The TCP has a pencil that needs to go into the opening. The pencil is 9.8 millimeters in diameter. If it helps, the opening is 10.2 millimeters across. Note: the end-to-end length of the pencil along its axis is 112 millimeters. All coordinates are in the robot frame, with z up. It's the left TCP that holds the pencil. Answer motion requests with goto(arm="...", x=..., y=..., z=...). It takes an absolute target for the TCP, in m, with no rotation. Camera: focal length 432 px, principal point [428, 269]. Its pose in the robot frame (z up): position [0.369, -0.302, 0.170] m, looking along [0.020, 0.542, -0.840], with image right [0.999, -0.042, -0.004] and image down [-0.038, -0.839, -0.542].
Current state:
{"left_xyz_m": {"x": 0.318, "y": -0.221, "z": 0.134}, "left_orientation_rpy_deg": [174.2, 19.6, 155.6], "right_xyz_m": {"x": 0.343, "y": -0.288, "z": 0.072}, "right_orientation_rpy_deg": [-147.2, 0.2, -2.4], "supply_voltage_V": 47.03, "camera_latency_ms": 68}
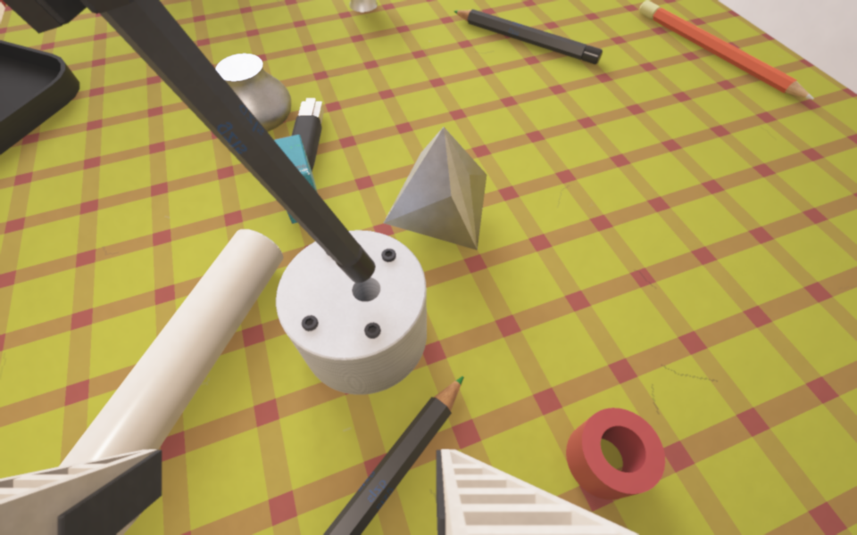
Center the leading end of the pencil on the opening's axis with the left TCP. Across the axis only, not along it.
goto(arm="left", x=0.318, y=-0.222, z=0.134)
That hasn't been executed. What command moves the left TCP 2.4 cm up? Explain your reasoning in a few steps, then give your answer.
Now at {"x": 0.318, "y": -0.221, "z": 0.134}
Move by {"x": 0.000, "y": 0.000, "z": 0.024}
x: 0.318 + 0.000 = 0.318
y: -0.221 + 0.000 = -0.221
z: 0.134 + 0.024 = 0.158
So: goto(arm="left", x=0.318, y=-0.221, z=0.158)
